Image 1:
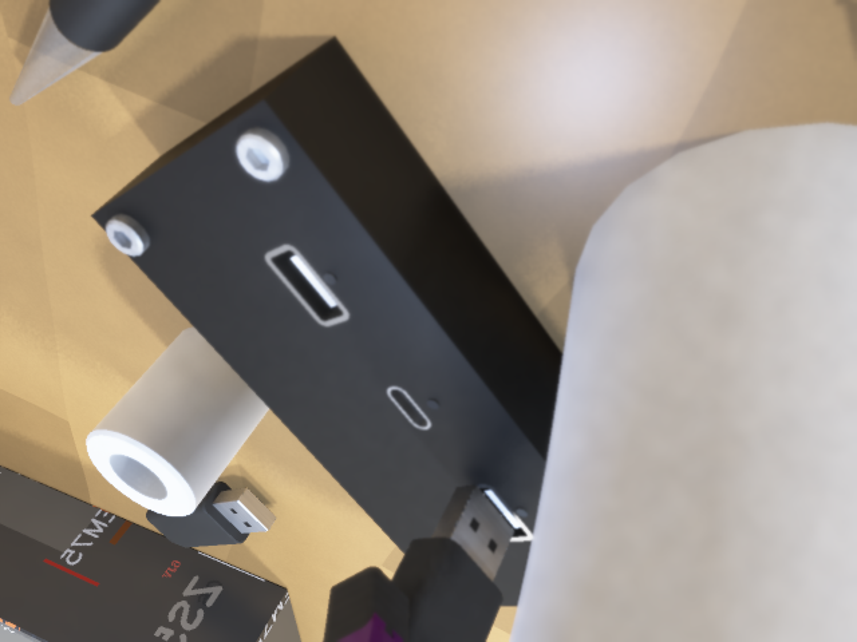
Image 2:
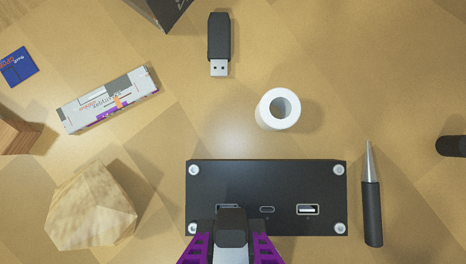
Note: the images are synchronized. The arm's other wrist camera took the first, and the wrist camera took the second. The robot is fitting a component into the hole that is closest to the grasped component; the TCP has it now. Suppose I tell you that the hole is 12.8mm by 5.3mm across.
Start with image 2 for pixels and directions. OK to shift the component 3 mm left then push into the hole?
Yes. It's already straight, so go ahead.
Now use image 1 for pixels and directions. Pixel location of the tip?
(485, 508)
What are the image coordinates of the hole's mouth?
(497, 513)
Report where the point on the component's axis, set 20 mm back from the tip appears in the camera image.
(438, 612)
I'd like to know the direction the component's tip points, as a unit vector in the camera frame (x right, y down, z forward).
[0.41, -0.65, 0.65]
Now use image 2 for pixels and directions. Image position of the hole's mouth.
(226, 209)
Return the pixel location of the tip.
(231, 210)
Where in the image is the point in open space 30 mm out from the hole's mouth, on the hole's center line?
(225, 225)
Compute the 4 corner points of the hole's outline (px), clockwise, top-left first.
(216, 205), (236, 205), (236, 213), (216, 213)
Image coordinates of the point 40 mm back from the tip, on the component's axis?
(230, 234)
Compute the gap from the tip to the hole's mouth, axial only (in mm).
1 mm
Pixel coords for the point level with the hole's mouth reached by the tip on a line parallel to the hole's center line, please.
(231, 209)
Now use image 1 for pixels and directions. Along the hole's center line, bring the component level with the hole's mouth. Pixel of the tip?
(489, 501)
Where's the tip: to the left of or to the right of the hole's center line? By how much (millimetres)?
Left, 2 mm
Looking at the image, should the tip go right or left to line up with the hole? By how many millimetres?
Right, 2 mm
